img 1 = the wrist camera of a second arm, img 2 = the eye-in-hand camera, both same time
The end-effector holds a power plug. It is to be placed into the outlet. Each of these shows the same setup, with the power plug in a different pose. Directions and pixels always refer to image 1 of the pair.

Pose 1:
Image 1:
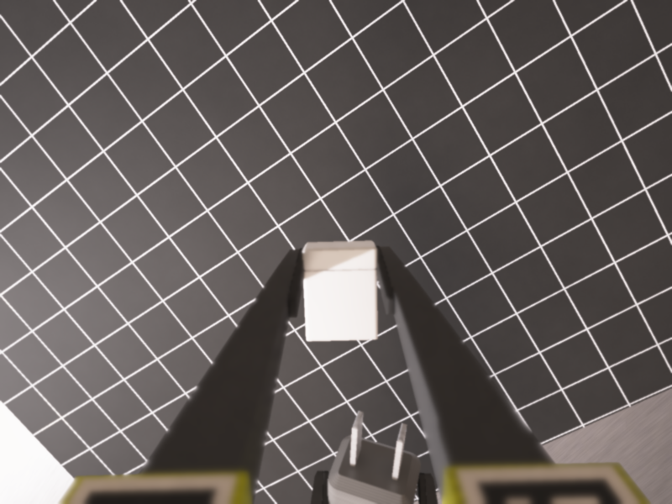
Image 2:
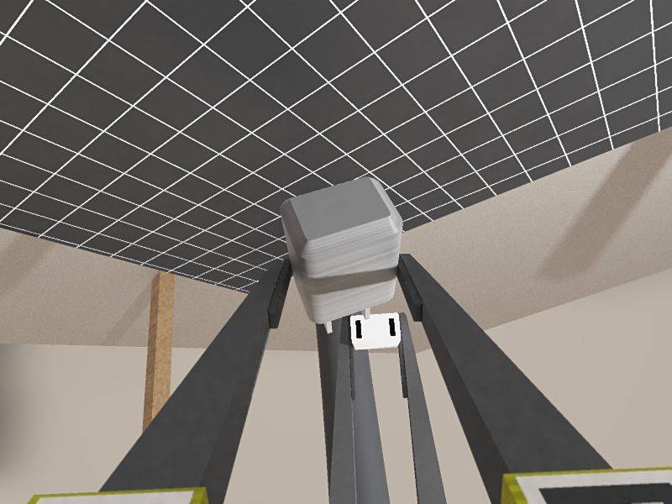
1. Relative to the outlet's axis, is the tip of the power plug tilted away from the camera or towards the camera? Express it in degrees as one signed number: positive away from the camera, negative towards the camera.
-19

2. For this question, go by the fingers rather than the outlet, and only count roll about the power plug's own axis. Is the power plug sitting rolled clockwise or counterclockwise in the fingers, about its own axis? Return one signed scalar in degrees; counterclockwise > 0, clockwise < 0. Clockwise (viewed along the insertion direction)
18
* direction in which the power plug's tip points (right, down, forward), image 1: [0.02, -0.87, -0.50]

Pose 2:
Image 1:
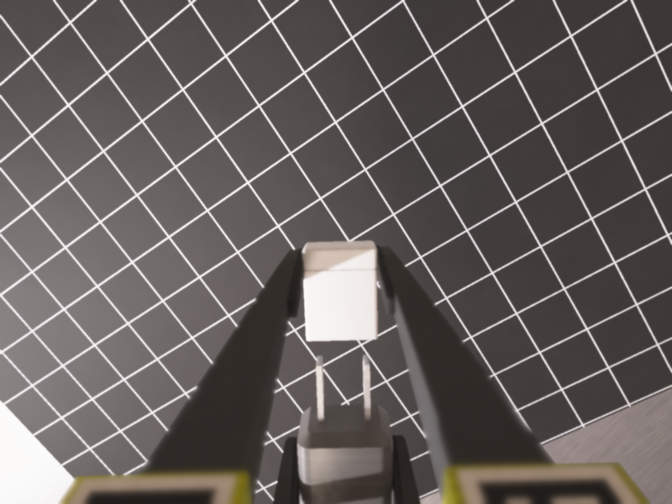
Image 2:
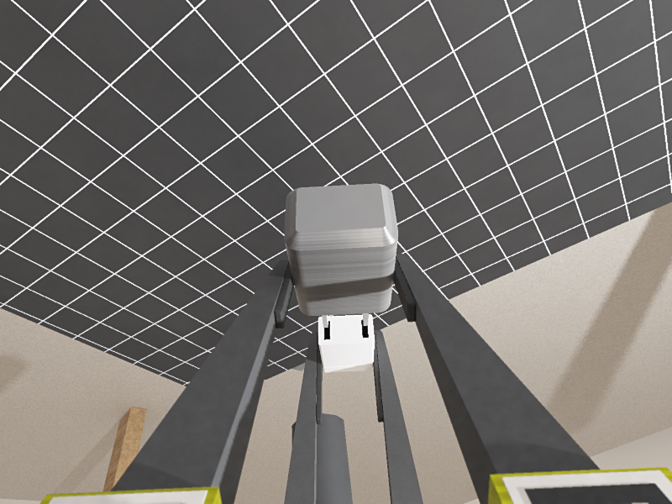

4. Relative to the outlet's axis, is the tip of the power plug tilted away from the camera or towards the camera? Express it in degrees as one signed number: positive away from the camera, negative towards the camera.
0

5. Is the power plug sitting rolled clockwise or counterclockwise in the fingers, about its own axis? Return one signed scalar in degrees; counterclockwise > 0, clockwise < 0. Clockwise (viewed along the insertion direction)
0
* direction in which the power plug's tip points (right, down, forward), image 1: [-0.03, -0.98, -0.19]

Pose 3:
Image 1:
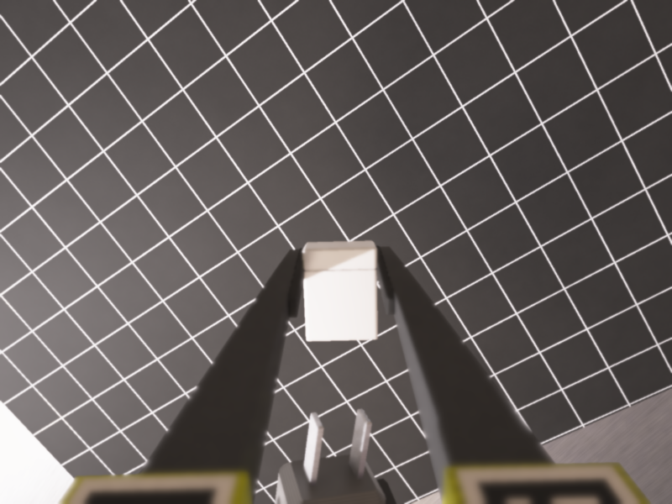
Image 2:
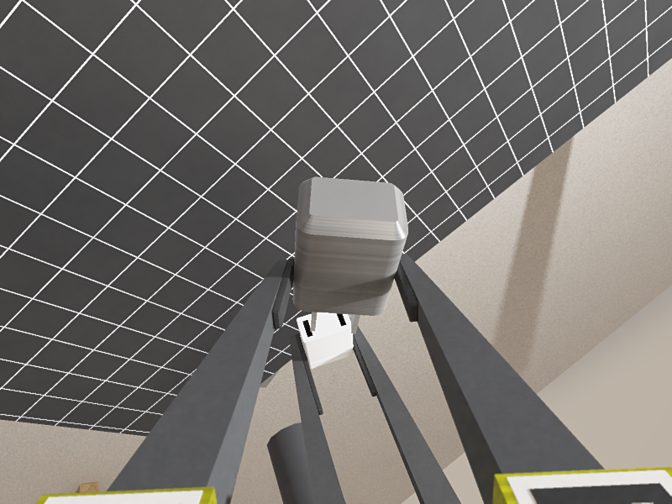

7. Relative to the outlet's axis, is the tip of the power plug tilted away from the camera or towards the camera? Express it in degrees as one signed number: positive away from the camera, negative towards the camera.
-3

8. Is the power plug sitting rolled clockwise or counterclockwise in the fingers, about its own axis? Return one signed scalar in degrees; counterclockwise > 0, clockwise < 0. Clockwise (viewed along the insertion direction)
-2
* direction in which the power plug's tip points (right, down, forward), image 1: [0.13, -0.96, -0.23]

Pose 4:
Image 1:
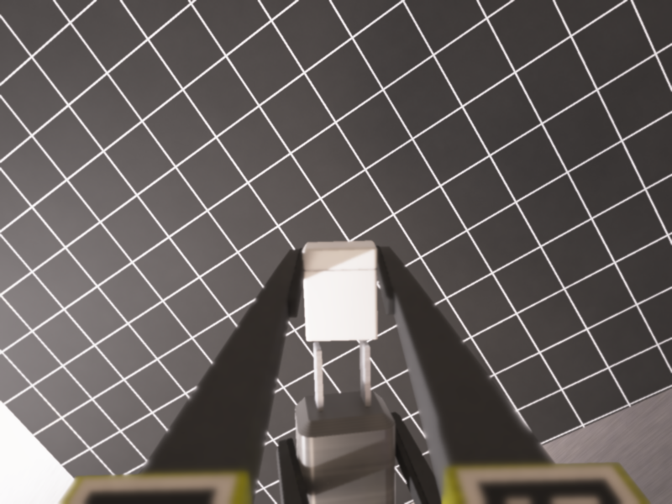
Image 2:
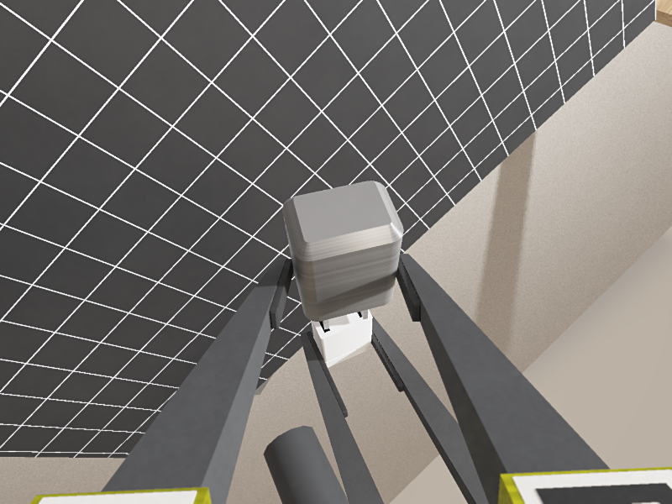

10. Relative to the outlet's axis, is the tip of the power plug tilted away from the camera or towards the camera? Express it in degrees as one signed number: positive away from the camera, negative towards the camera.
2

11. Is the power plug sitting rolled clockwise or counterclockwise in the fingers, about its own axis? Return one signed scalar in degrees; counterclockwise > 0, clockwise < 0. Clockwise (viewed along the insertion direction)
13
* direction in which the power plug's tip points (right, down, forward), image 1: [-0.03, -0.99, -0.15]

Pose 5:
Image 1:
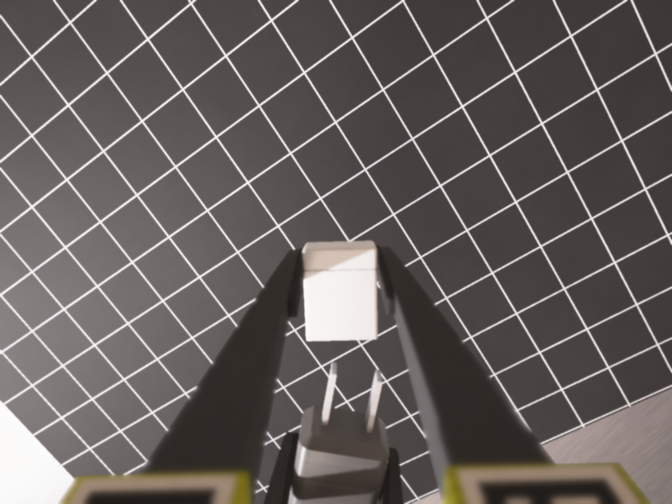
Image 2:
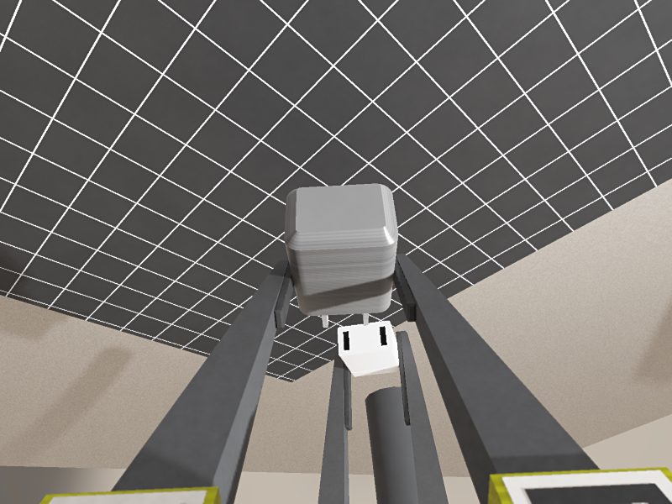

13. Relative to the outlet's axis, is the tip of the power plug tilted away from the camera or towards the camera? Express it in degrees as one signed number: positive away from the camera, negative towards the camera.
-4

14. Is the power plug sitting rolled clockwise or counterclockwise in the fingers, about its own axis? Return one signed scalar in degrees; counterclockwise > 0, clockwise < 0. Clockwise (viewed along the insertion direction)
0
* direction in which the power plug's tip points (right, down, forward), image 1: [0.17, -0.95, -0.25]
